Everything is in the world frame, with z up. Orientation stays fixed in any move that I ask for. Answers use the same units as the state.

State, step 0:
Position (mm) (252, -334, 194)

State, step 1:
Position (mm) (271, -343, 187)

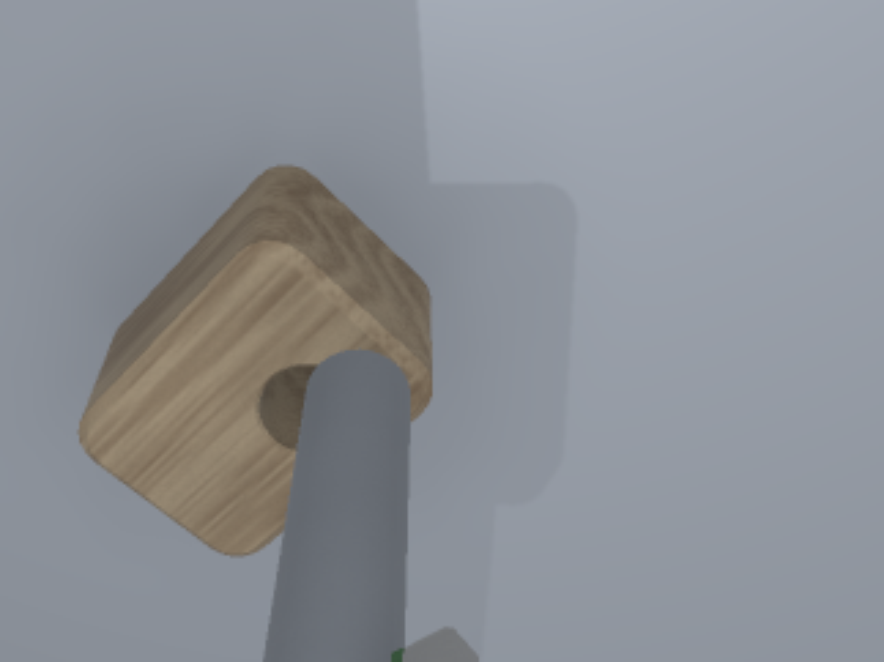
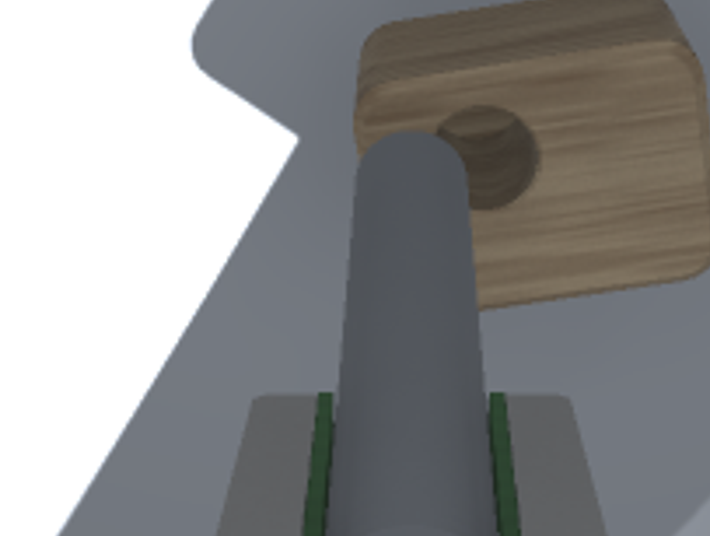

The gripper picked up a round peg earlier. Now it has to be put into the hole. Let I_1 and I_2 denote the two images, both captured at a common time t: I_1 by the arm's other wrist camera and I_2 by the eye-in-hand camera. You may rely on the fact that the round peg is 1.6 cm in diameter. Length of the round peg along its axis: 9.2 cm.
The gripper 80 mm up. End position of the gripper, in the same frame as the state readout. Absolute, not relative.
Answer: (271, -343, 267)
